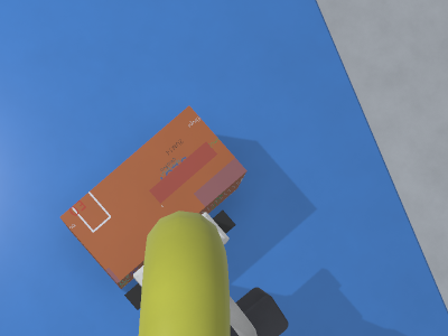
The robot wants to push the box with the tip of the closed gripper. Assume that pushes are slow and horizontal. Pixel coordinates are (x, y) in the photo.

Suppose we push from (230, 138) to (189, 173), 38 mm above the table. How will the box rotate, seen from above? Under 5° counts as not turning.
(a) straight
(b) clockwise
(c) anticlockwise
a
